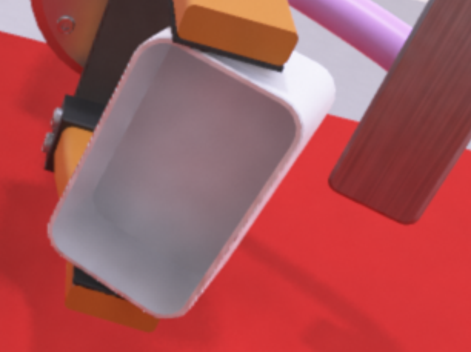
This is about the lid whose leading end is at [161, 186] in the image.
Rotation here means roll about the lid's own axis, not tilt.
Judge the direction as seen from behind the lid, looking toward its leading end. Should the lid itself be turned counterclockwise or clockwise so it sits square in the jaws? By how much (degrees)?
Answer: clockwise, 5°

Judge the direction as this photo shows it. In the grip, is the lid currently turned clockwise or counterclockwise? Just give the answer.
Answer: clockwise
